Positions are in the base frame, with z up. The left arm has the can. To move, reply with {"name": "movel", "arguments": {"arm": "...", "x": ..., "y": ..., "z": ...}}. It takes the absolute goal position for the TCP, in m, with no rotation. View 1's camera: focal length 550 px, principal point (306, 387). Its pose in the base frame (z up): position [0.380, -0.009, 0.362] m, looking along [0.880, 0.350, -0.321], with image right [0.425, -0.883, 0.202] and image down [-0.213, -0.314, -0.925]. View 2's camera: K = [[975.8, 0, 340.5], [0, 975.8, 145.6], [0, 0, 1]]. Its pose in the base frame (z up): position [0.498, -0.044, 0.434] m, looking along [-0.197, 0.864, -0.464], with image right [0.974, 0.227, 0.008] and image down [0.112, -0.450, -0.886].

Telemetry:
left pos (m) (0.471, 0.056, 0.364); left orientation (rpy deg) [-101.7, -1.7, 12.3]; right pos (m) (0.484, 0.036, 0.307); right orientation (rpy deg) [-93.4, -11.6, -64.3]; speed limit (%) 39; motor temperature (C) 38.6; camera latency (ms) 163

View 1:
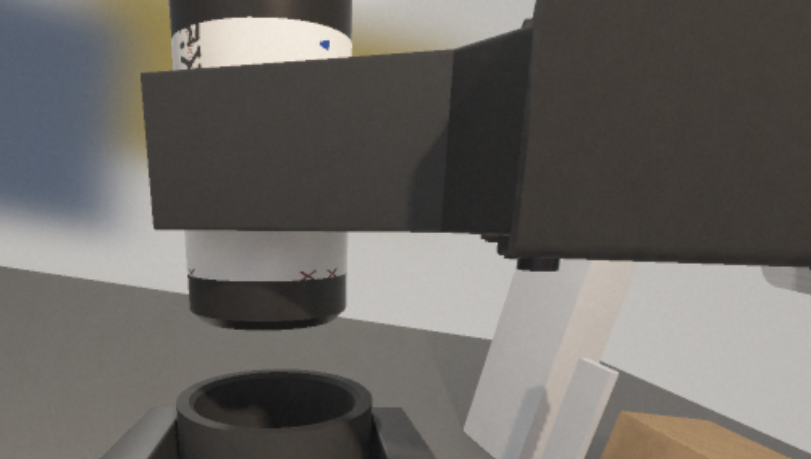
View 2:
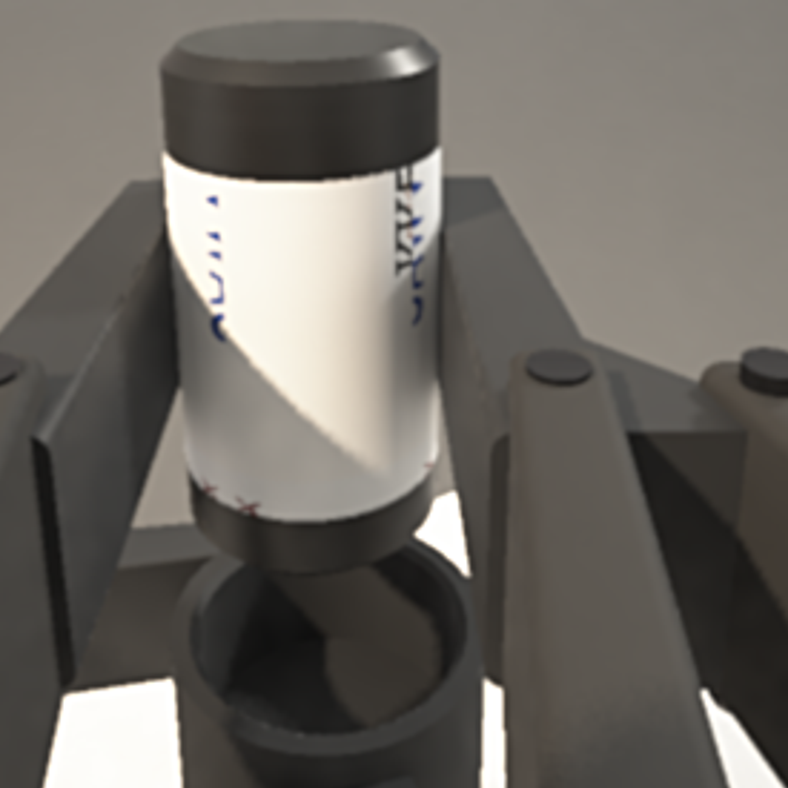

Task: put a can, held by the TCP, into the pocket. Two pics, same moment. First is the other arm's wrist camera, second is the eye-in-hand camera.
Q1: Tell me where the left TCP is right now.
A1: (0.471, 0.056, 0.364)
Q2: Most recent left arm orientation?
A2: [-101.7, -1.7, 12.3]
